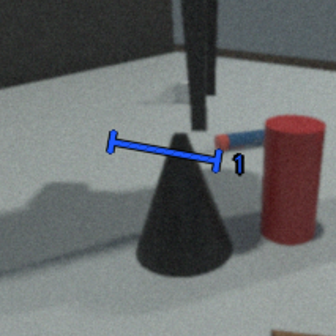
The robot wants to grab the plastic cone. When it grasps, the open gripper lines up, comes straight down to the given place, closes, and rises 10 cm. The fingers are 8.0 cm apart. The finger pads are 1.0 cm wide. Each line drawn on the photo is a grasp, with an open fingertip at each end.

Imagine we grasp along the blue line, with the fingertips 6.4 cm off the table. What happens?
A finger catches its edge, and pushes it aside.
